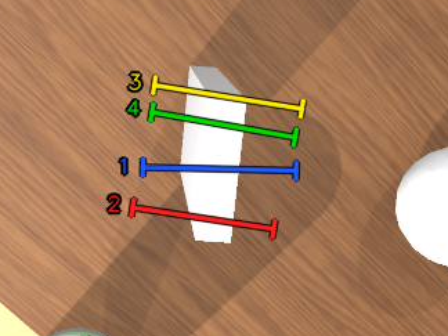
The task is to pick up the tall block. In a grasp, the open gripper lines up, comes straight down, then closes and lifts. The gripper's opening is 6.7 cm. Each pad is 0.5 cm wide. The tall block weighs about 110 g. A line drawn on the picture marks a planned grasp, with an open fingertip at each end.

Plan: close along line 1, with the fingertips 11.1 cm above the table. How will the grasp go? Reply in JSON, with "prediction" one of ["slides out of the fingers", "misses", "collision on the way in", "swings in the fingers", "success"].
{"prediction": "success"}
